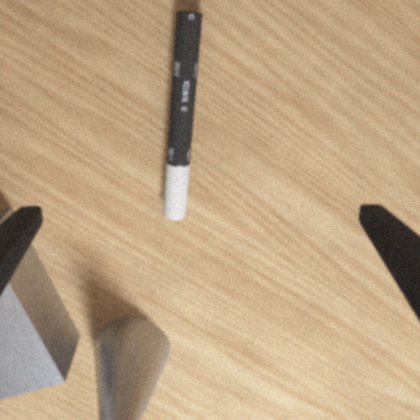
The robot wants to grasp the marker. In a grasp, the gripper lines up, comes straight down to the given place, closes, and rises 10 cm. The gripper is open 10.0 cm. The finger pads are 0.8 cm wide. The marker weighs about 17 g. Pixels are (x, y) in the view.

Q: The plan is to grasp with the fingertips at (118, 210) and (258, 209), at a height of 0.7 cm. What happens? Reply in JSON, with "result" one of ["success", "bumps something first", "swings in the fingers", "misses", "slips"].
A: {"result": "success"}
